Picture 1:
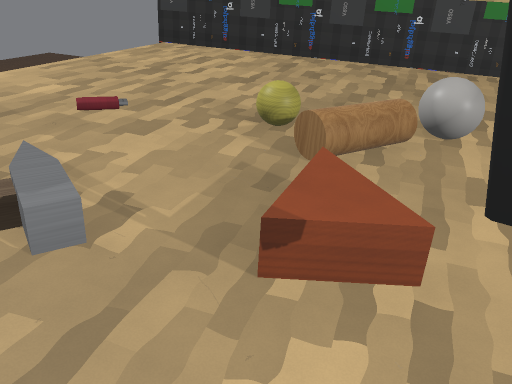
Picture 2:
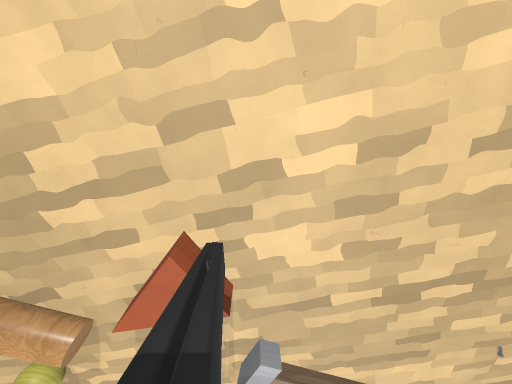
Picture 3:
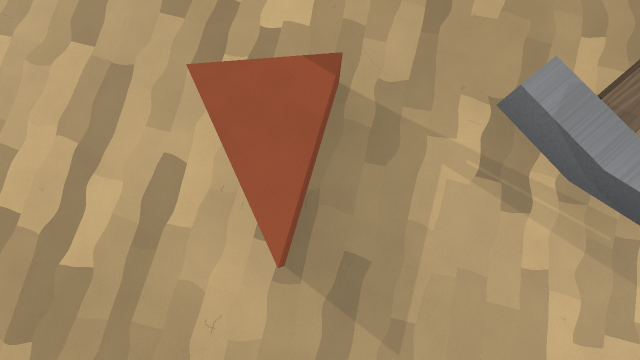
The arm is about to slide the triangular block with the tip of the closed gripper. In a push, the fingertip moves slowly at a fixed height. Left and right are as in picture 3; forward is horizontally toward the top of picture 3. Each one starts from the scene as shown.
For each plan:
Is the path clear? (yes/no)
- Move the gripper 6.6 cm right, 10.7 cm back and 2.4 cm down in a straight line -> yes
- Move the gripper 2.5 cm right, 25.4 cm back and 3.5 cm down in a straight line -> no
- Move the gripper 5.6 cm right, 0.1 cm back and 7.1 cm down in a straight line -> no
